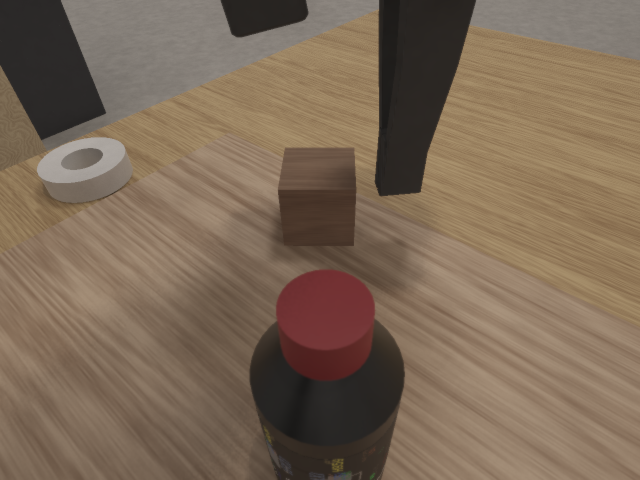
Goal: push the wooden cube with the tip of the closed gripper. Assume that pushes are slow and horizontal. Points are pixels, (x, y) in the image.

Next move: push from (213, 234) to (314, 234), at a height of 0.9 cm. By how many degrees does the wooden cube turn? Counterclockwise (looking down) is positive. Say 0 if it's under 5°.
40
